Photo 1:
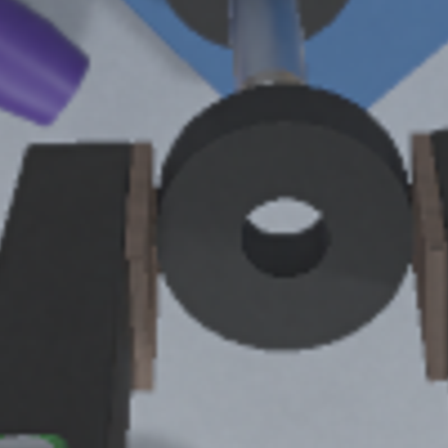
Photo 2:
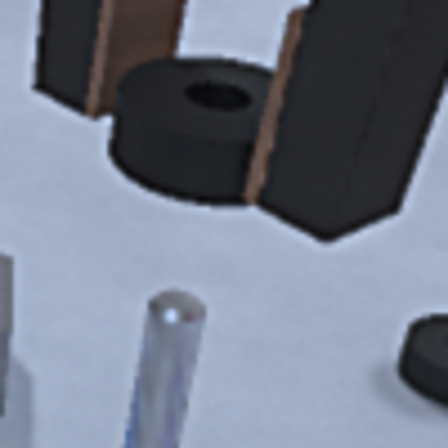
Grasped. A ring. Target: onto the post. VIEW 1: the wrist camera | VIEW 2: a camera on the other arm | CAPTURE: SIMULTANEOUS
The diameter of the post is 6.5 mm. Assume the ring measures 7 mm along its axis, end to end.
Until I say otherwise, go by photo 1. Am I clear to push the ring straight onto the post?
Yes. It's lined up and straight, so slide it straight on.
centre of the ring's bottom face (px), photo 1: (283,196)
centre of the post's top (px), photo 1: (274,107)
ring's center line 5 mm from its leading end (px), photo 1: (284,225)
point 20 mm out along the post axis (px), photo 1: (285,213)
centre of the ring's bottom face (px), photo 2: (204,161)
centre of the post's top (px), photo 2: (178,300)
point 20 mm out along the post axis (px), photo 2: (209,134)
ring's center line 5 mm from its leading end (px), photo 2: (214,117)
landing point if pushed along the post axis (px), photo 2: (178,300)
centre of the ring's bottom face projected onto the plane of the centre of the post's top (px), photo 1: (274,107)
